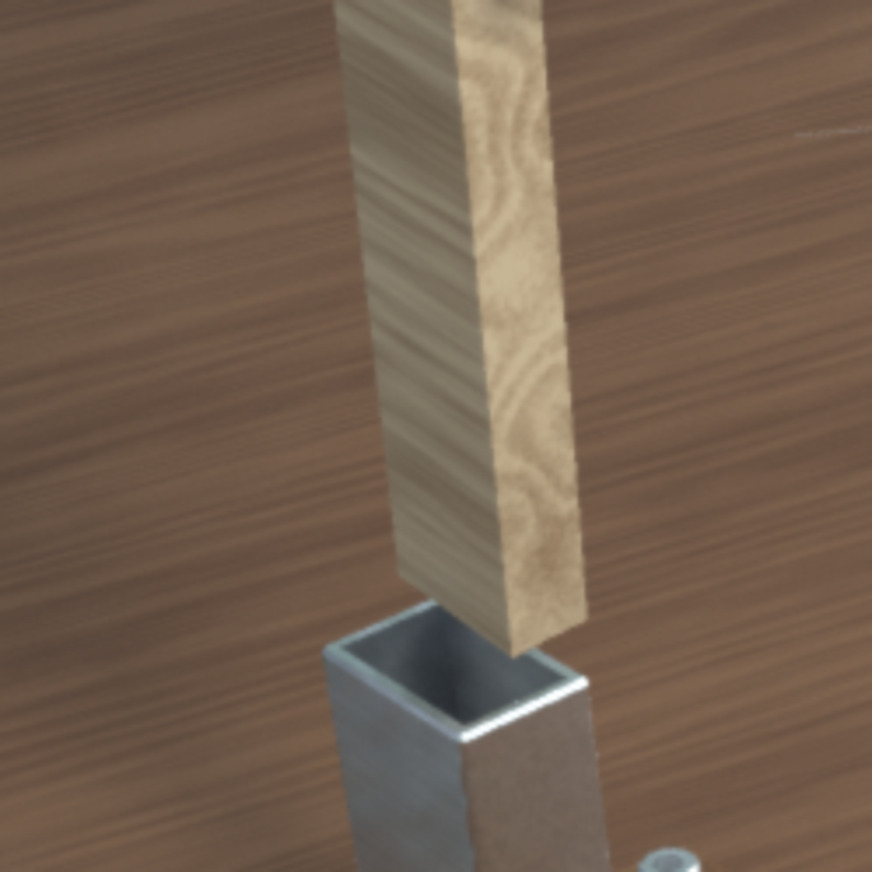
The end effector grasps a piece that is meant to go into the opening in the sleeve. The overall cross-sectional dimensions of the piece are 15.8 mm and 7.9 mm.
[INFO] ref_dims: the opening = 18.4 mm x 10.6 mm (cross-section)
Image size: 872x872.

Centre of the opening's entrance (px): (452, 662)
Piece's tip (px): (493, 606)
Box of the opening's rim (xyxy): [339, 602, 567, 726]
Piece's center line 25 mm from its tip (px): (469, 355)
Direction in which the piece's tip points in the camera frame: [0.01, 0.75, 0.66]
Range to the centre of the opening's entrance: 34.0 cm
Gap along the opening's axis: 4 mm
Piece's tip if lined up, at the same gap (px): (446, 624)
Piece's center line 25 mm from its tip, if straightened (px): (456, 337)
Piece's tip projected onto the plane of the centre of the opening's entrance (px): (498, 643)
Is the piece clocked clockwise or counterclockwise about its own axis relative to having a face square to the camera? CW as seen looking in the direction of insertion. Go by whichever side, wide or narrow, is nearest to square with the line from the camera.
Counterclockwise
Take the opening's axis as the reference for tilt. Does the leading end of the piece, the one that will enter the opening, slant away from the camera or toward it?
away
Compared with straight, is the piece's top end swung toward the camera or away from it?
The top end is swung toward the camera.
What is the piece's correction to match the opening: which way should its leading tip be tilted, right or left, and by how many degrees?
Right, 2 degrees
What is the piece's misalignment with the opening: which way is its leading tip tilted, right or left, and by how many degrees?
Left, 2 degrees
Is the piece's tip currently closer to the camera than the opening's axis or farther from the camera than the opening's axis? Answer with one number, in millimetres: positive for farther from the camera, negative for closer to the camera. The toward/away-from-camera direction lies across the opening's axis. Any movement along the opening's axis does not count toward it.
2
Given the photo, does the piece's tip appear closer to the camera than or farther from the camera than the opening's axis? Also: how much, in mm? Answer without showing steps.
2 mm farther
